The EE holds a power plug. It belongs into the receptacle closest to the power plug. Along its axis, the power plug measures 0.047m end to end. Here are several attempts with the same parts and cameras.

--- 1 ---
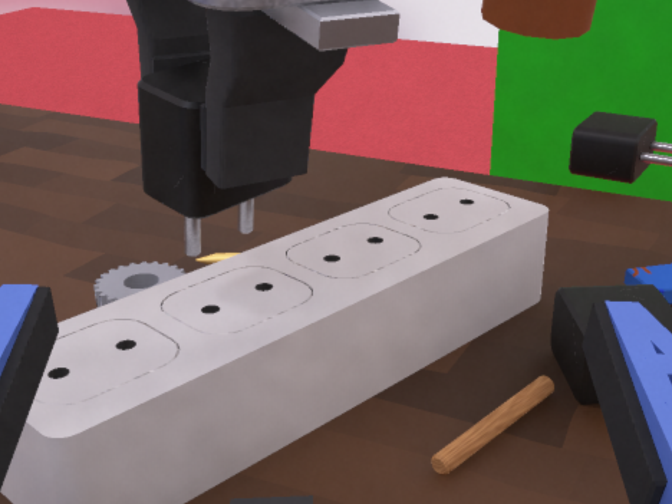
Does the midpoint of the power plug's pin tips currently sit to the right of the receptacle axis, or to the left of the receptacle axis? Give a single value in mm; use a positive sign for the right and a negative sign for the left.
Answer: -4
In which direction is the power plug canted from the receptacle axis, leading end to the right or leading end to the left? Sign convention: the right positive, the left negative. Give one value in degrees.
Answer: -4
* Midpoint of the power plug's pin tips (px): (219, 241)

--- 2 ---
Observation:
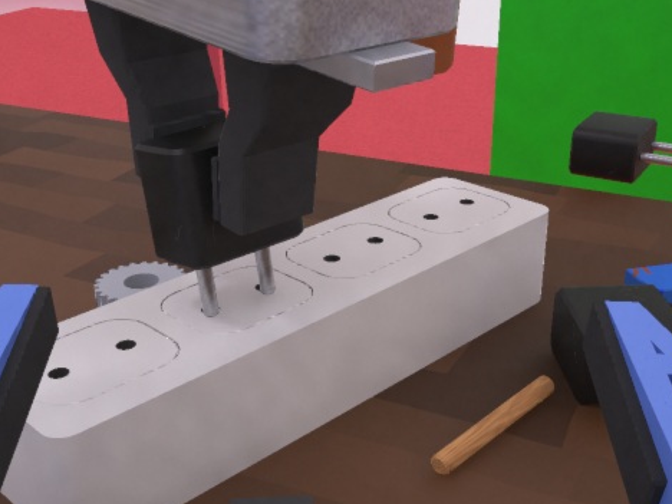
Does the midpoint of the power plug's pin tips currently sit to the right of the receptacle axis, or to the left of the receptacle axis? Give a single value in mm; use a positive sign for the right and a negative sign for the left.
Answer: 1
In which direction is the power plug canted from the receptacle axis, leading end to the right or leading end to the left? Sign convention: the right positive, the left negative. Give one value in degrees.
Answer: 5
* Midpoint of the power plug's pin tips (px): (240, 303)

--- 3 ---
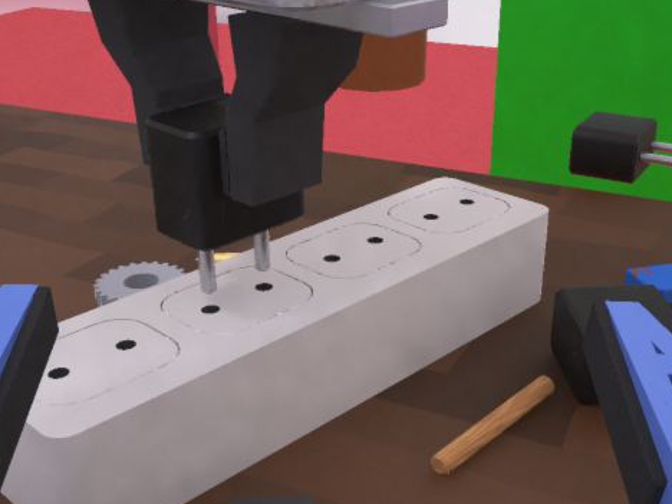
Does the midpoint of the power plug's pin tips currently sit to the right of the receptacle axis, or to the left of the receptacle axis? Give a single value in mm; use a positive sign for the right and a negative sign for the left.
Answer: 0
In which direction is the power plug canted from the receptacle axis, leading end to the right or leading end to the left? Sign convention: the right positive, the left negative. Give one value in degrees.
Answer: 0
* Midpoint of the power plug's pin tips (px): (236, 279)

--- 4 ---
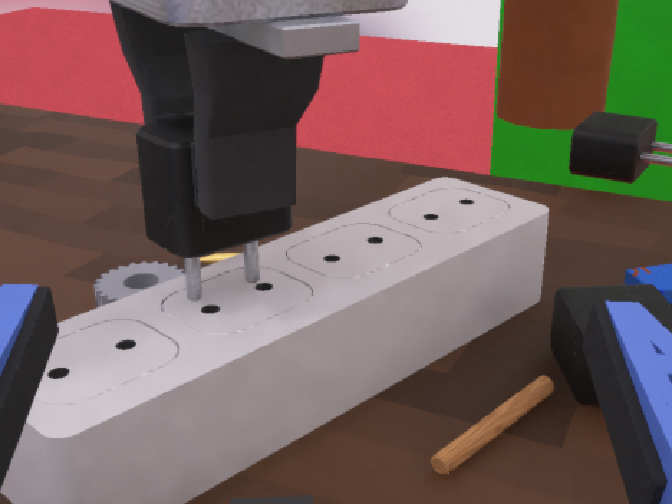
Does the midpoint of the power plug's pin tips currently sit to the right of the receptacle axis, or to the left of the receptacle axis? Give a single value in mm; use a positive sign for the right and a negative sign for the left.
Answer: -4
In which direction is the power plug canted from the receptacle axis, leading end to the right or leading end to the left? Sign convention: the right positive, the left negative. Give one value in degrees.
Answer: -1
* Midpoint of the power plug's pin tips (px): (224, 289)

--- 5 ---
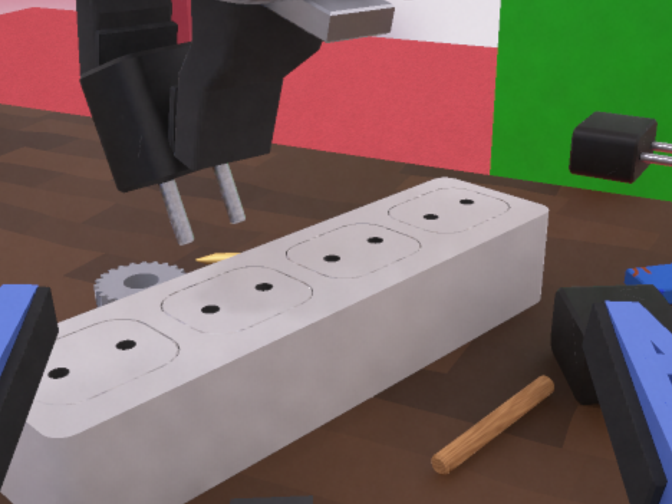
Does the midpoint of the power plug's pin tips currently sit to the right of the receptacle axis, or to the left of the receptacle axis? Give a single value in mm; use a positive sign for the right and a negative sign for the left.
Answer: -5
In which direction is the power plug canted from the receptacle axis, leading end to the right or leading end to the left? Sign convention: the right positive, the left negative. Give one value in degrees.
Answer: 14
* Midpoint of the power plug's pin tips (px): (213, 232)

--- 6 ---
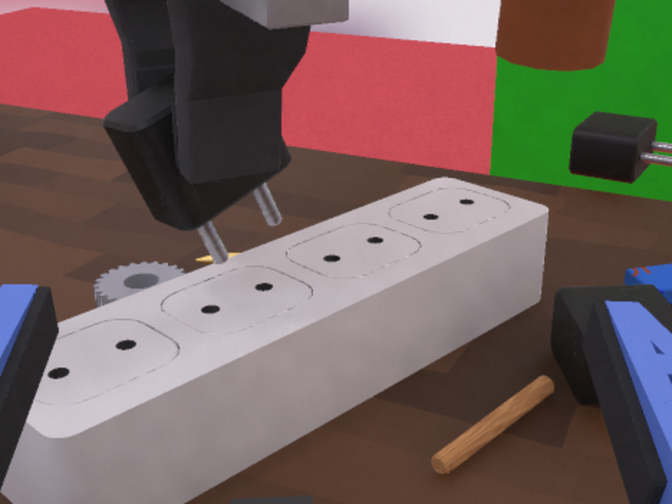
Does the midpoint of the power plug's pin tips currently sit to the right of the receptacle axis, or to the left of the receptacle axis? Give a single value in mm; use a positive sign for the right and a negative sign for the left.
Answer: 4
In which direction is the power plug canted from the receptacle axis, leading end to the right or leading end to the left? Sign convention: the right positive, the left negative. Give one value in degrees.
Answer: 20
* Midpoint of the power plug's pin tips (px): (249, 241)

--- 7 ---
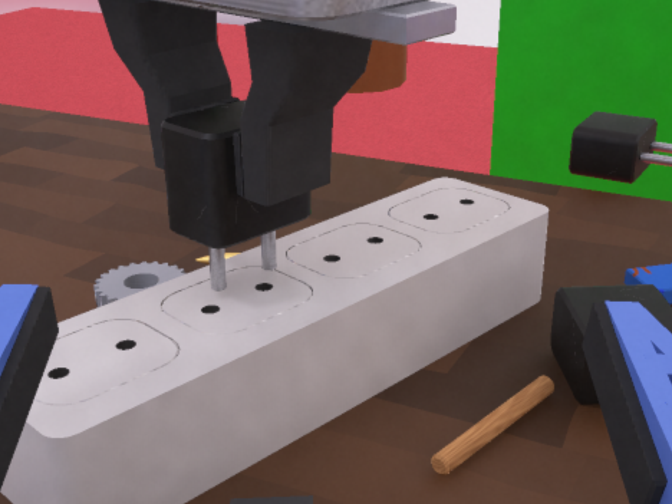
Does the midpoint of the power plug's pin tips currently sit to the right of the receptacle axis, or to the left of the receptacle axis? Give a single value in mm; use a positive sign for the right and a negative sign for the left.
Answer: 2
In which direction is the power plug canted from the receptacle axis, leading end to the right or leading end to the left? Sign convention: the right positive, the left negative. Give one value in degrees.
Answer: -1
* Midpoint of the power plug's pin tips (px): (244, 278)

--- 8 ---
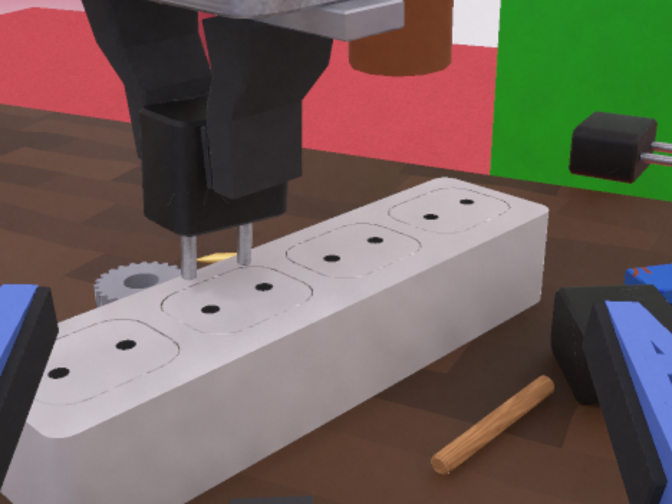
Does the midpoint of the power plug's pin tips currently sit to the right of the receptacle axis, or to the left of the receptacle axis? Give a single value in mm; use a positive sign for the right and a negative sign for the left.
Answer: -5
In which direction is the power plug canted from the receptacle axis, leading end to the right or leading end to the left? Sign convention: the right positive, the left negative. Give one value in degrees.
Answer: -4
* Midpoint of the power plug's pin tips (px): (217, 270)
